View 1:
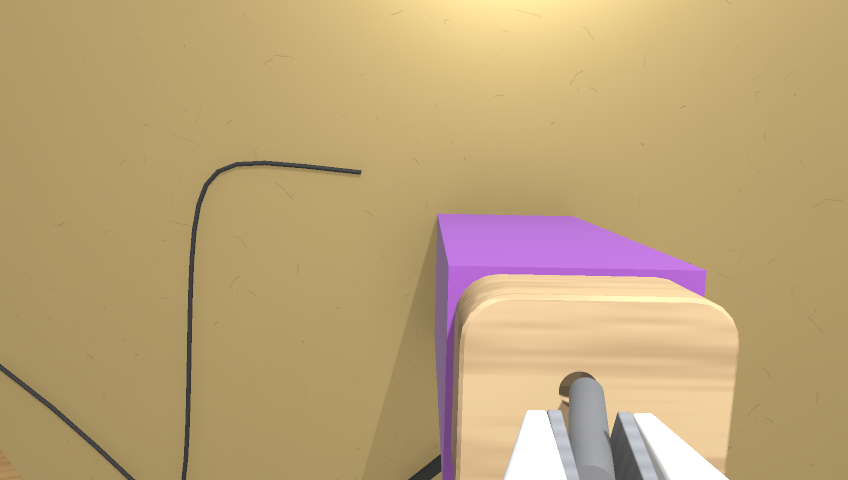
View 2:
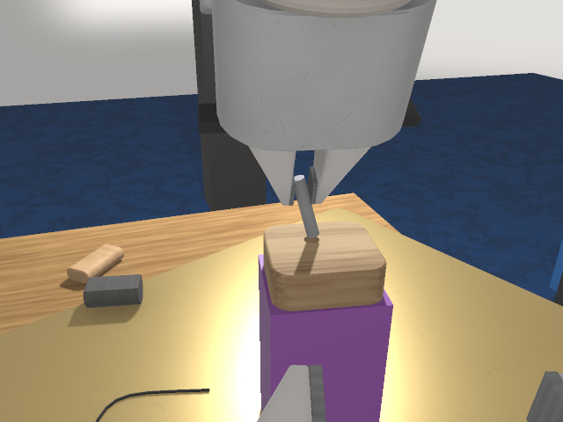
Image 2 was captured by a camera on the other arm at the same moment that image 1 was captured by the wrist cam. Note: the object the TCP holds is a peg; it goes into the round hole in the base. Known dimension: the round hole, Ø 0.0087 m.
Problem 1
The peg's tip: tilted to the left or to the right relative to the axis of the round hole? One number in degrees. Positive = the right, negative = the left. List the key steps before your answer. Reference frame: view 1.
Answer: Tip at [586, 393]
30 mm back along its center line: [590, 468]
If it were straight, that would be at [642, 475]
The difference has a component of 49.3 px to the left
At about 6.32 px/mm, that's 49.3 / 6.32 = 7.8 mm
Its back end leans asin(7.8 / 30) = 15° that way, so its tip points to the right
Final answer: 15
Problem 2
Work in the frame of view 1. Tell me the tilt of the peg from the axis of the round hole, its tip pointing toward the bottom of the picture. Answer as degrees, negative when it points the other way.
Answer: 1
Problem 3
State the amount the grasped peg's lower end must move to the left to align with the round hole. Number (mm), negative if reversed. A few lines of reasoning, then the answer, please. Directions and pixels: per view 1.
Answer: Tip at [586, 393], round hole at [578, 390]
Gap along the axis ≈ 2.7 mm
Pushed straight in, it lands at [582, 388]
Its miss has a component of 3.9 px to the right
Scale that way ≈ 4.62 px/mm
Offset = 3.9 / 4.62 = 0.8 mm
Final answer: 0.8
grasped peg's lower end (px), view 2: [313, 234]
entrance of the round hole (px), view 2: [311, 239]
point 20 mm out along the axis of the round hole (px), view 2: [312, 206]
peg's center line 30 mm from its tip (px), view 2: [300, 186]
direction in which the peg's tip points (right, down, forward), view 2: [0.25, 0.86, 0.44]
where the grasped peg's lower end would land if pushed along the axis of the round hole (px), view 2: [313, 238]
